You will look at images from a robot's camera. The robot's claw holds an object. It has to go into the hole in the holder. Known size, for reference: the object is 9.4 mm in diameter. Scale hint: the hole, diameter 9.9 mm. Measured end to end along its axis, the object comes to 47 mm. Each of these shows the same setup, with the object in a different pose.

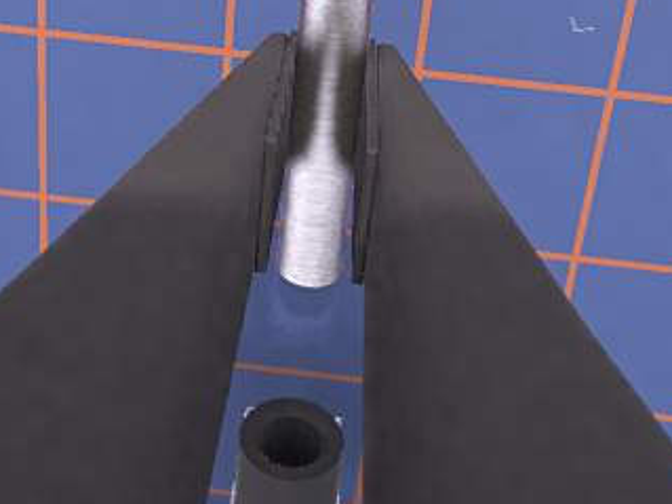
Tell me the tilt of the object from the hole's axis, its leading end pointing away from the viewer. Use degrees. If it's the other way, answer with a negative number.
0
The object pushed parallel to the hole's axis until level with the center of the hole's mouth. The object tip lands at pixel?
(291, 436)

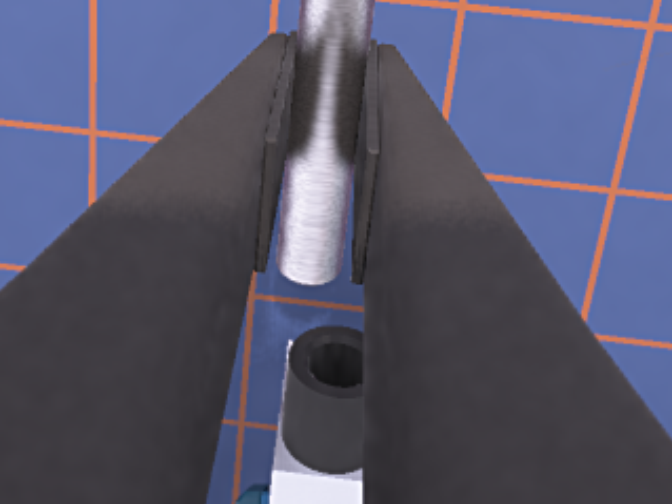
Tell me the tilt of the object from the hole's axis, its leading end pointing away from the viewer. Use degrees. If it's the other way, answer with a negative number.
2
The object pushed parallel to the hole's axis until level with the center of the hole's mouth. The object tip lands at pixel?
(296, 383)

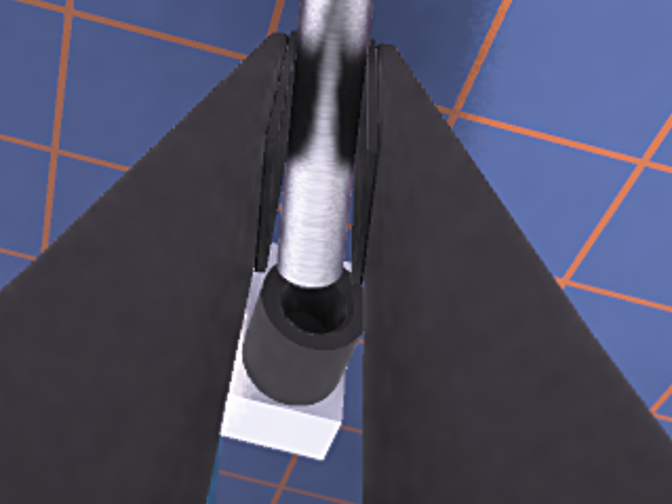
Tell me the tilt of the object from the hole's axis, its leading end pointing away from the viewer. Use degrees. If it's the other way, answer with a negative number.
-14
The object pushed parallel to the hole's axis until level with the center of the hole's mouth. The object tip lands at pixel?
(299, 296)

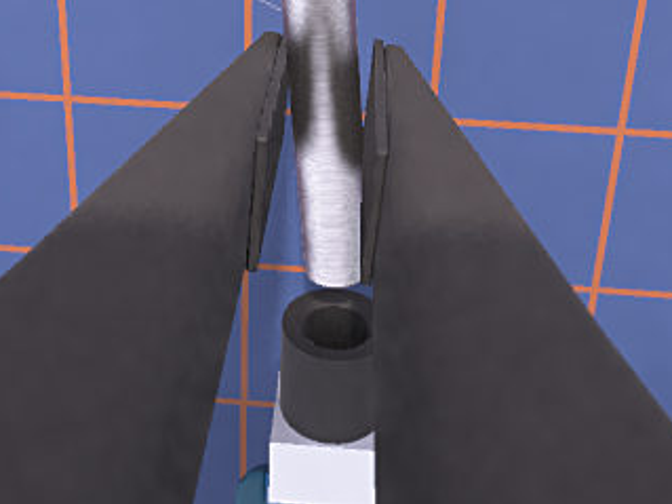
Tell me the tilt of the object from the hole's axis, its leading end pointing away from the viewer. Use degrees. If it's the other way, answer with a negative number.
1
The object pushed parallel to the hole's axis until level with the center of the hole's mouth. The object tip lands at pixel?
(335, 330)

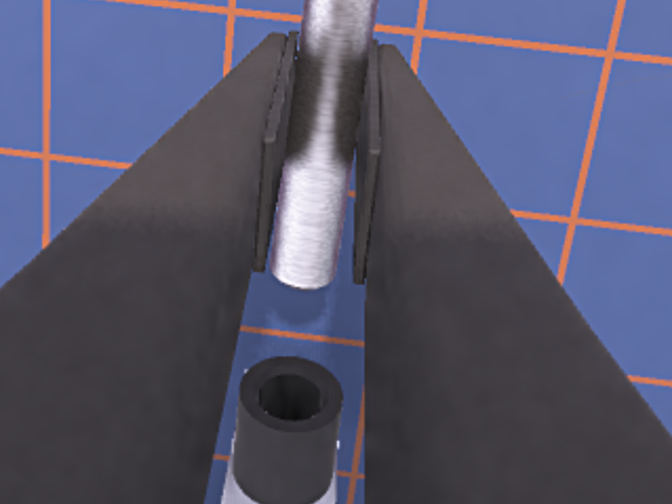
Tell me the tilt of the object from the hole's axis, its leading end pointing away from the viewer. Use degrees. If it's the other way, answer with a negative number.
-2
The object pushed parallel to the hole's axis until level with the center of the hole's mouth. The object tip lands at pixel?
(286, 413)

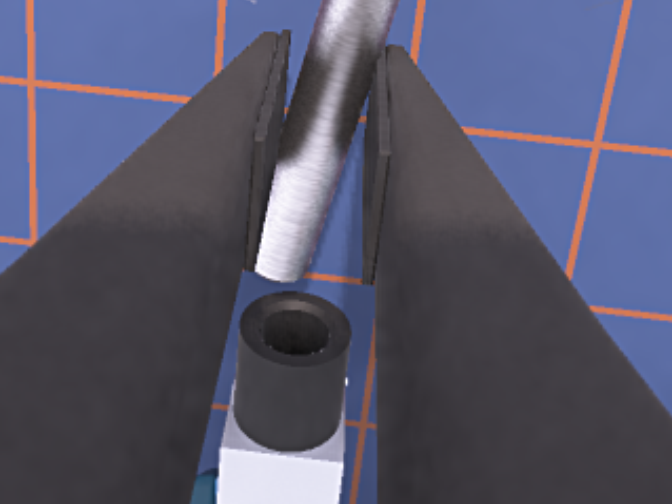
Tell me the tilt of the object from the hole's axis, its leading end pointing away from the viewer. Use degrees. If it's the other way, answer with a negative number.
0
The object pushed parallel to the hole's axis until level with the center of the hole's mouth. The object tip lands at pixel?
(269, 315)

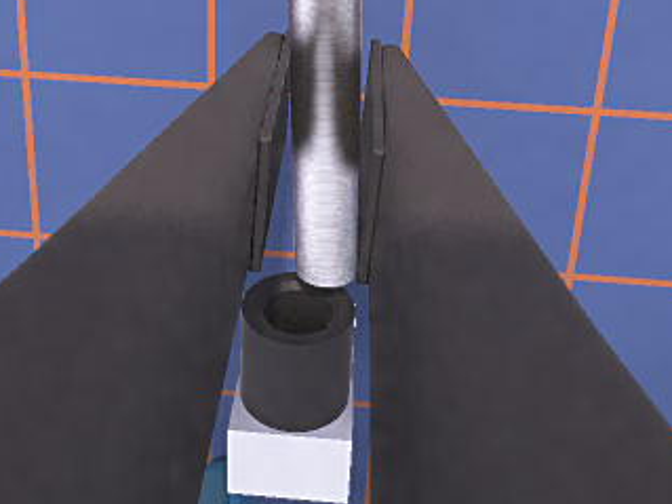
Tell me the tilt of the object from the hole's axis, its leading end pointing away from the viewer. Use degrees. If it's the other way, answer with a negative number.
0
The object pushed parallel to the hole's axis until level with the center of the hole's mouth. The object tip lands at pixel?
(326, 299)

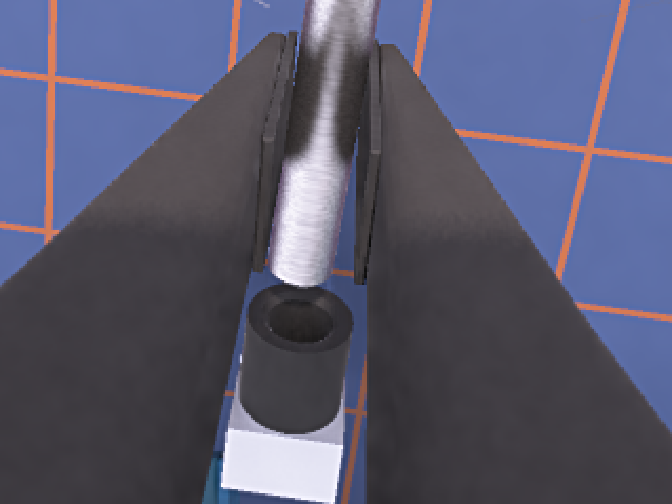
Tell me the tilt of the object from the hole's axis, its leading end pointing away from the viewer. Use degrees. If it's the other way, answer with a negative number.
0
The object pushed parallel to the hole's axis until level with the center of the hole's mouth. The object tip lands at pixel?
(290, 334)
